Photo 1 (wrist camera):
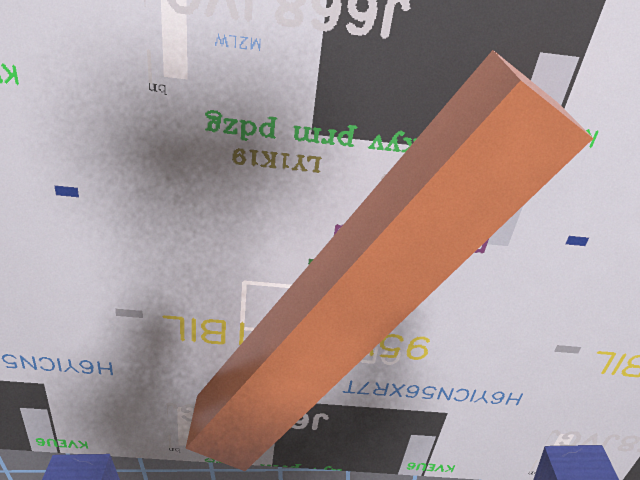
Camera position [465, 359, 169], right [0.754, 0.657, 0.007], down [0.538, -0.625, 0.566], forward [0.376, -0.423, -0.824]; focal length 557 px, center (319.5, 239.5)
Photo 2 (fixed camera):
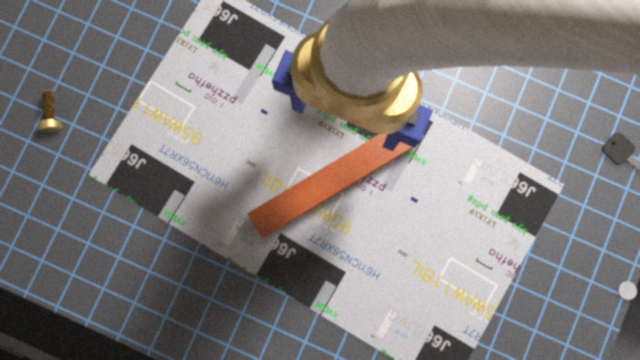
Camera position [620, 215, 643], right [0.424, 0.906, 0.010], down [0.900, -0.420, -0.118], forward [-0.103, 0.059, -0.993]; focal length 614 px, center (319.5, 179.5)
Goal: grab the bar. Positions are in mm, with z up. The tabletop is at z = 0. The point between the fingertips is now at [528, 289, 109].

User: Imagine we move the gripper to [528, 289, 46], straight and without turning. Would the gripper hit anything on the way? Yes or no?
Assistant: No

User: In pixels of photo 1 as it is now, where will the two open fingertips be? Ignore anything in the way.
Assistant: [186, 269] and [459, 264]

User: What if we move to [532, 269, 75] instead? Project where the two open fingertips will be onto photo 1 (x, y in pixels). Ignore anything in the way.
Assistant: [135, 397] and [435, 391]

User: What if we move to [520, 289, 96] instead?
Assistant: [104, 404] and [488, 397]
